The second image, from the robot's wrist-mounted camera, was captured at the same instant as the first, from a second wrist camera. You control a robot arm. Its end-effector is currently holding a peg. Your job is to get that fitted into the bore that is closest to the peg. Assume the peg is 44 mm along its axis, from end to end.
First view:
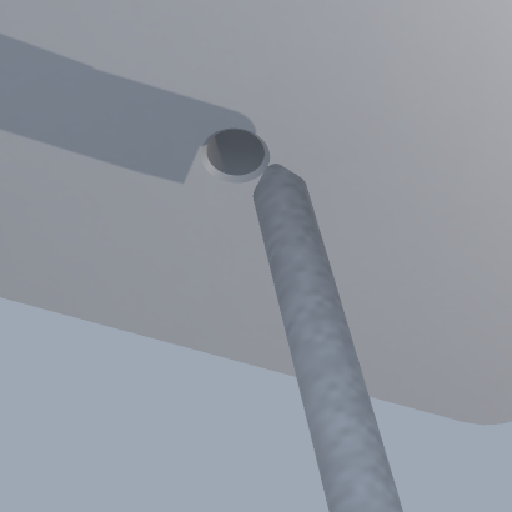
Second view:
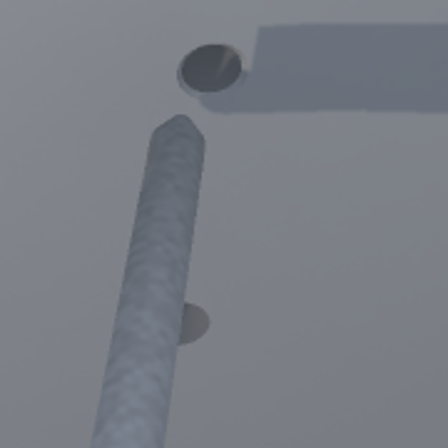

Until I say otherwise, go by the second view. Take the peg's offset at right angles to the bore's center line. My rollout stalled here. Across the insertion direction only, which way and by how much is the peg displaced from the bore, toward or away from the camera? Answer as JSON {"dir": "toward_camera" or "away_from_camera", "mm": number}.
{"dir": "away_from_camera", "mm": 1.7}
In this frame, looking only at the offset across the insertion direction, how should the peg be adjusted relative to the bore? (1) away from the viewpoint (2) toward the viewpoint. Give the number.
2
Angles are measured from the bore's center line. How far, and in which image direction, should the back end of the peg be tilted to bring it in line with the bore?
12° to the right
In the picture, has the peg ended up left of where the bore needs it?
Yes
